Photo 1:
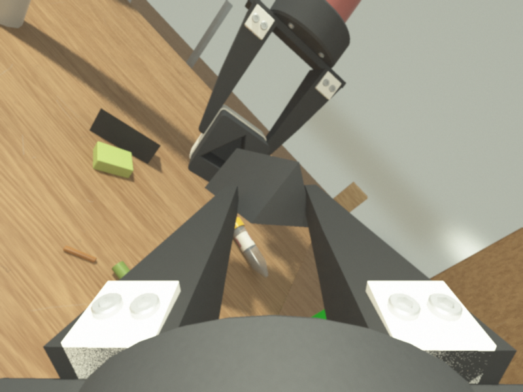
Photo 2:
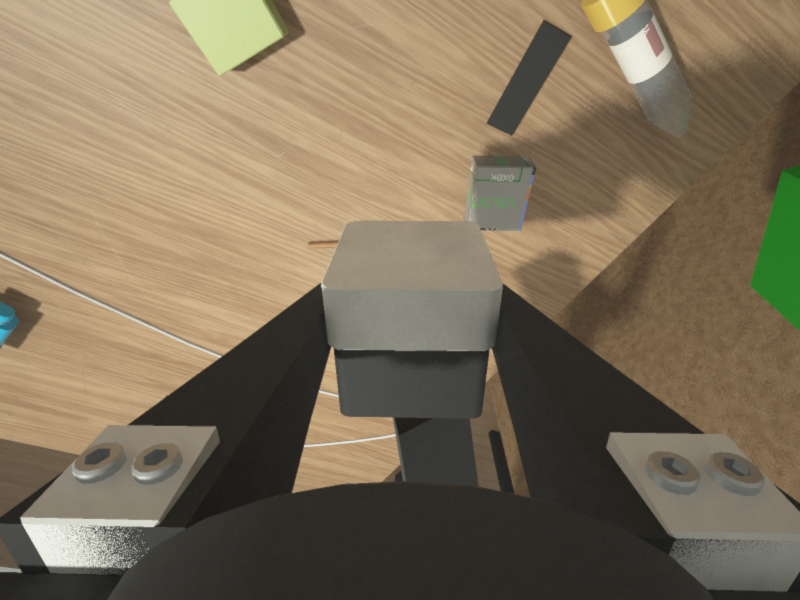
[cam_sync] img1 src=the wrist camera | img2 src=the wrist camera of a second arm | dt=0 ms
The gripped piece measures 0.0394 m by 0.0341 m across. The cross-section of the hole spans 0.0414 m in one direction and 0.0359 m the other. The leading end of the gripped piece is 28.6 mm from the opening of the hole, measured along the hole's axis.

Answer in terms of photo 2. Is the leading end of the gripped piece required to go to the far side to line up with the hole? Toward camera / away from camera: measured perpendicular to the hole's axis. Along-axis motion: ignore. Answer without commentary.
No
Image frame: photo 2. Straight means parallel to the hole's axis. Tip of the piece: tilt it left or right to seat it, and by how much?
Right by 9°
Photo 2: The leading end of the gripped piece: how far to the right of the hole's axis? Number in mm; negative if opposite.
3.4
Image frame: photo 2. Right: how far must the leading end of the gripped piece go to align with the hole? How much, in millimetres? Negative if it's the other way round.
-3.4
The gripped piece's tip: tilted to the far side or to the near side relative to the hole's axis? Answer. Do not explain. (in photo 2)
Far side
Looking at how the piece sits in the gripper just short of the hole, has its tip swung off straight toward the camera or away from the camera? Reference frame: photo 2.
Its tip has swung 20° away from the camera.
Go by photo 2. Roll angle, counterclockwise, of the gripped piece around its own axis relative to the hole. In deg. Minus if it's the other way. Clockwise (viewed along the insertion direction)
20
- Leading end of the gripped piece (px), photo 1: [231, 176]
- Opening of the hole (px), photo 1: [229, 158]
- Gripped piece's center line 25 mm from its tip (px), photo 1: [243, 182]
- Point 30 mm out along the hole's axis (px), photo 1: [230, 171]
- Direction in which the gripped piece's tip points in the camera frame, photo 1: [-0.45, -0.23, 0.86]
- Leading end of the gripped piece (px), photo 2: [418, 410]
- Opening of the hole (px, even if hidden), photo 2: [411, 365]
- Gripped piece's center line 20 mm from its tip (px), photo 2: [424, 451]
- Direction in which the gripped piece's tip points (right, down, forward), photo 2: [-0.15, -0.98, -0.16]
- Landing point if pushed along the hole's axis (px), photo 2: [419, 359]
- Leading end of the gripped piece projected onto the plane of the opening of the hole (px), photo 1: [229, 164]
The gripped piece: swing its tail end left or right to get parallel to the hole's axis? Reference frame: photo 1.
Left
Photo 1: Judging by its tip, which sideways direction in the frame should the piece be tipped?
Right
